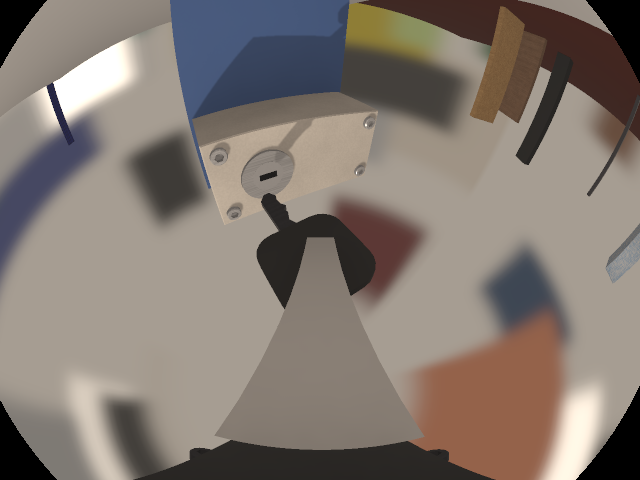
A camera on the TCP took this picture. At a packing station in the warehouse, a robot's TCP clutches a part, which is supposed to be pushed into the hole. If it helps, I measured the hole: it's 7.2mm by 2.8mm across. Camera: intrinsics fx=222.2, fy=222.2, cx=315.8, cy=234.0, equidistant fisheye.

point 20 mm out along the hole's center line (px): (291, 207)
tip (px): (266, 196)
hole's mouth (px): (268, 175)
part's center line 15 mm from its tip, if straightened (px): (284, 223)
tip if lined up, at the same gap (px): (277, 187)
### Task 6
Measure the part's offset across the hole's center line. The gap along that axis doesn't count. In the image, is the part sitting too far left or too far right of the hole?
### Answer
Left
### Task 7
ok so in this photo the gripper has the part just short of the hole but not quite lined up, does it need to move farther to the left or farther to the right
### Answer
farther to the right
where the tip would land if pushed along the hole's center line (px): (258, 183)
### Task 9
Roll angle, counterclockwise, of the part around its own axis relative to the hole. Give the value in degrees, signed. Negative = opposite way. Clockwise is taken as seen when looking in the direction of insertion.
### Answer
4
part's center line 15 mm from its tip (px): (284, 220)
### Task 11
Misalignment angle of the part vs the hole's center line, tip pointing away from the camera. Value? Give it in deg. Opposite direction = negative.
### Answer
4
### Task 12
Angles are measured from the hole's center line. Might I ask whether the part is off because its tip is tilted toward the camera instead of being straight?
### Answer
No
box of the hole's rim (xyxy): [259, 170, 277, 181]
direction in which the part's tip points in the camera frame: [-0.53, -0.63, 0.57]
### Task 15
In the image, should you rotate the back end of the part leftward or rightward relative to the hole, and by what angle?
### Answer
Leftward, 2°
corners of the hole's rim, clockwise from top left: (259, 175), (276, 170), (277, 176), (260, 181)
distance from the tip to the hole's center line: 4.9 mm
